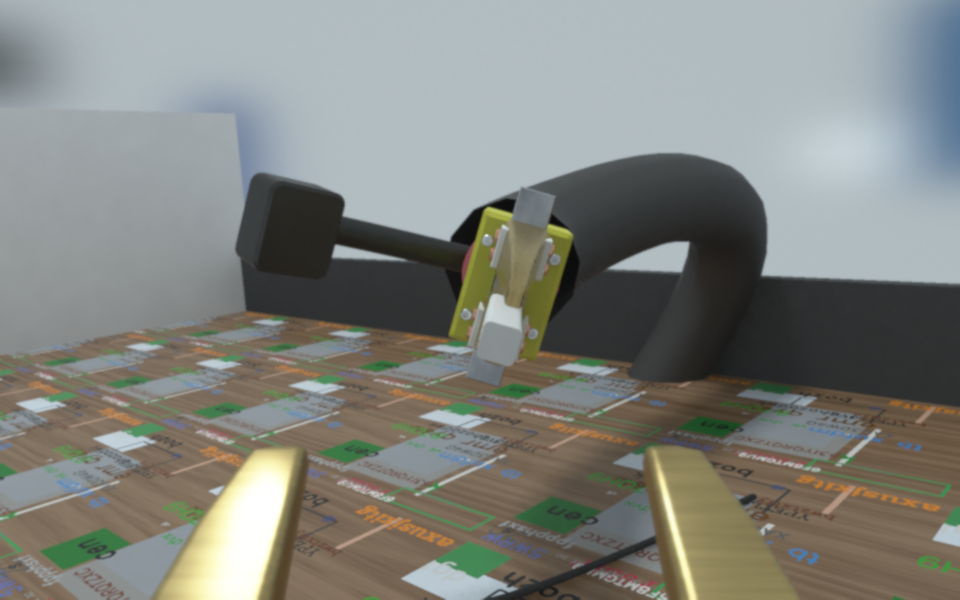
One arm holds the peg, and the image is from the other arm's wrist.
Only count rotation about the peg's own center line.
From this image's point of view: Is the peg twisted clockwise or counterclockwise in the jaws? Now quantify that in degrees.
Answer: 0°
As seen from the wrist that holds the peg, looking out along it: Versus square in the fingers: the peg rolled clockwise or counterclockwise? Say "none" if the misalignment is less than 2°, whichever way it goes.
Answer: none
